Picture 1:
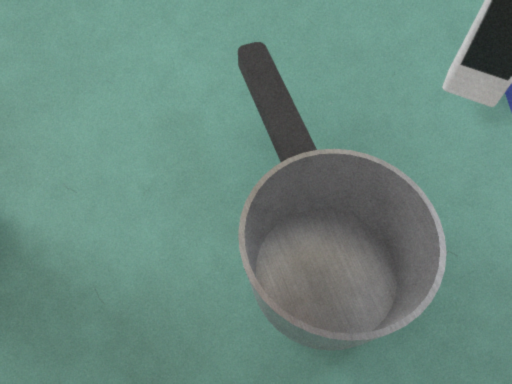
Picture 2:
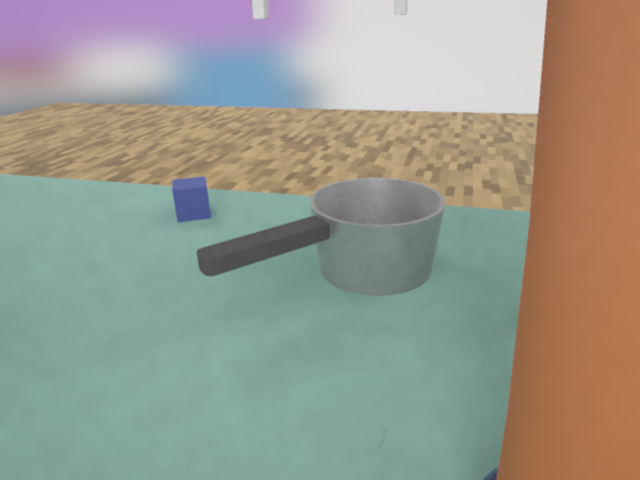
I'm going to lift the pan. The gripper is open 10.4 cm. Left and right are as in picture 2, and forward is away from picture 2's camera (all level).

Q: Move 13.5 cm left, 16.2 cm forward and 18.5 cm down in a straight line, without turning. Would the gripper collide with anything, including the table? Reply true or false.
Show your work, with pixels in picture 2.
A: Path of the gripper's tip: (329, 16) to (223, 176)
Height above the table: 21.6 cm to 3.2 cm
Nothing is in the way.
Answer: false
